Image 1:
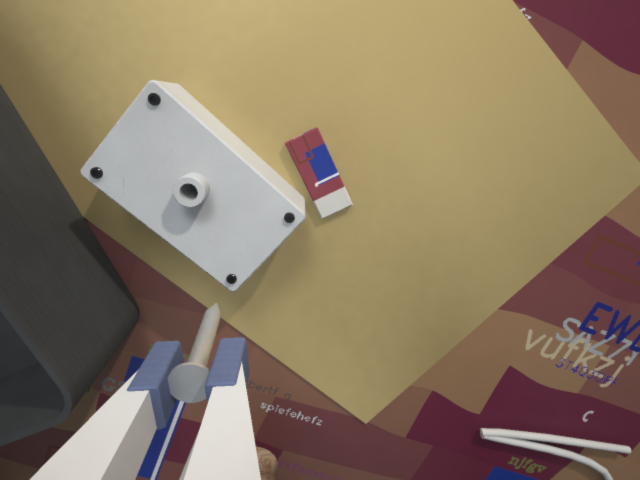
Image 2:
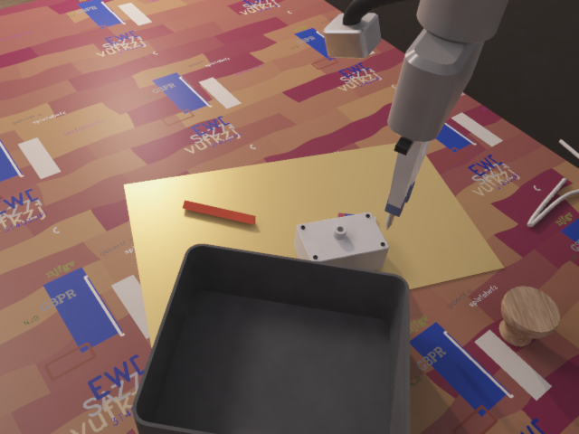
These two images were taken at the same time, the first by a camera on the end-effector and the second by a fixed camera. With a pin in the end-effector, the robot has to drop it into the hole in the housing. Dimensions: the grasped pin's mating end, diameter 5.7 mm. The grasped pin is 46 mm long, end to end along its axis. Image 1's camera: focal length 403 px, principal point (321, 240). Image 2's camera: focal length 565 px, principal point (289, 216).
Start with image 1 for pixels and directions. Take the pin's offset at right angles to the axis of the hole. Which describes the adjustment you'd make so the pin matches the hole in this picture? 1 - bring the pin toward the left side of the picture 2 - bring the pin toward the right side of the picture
1

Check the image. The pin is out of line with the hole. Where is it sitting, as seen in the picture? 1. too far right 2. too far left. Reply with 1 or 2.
1

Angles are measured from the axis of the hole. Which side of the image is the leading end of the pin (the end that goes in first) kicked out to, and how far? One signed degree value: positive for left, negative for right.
3°

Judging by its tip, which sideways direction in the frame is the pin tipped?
Left

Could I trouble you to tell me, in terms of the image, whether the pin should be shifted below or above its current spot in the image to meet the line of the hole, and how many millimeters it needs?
Above, 40.0 mm
